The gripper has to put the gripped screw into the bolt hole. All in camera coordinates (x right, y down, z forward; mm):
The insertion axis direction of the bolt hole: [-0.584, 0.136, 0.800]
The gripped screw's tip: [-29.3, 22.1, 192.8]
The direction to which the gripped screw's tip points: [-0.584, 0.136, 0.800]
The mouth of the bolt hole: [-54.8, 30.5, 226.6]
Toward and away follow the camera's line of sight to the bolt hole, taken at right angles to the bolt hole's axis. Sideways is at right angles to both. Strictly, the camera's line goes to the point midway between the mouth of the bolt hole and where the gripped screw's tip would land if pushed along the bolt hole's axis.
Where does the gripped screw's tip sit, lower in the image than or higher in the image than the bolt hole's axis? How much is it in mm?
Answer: Higher, 2.6 mm
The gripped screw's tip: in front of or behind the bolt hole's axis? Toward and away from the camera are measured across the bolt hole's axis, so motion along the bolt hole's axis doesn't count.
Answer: Behind
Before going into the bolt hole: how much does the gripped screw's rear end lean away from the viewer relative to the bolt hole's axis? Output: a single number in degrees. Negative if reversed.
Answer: 0.0
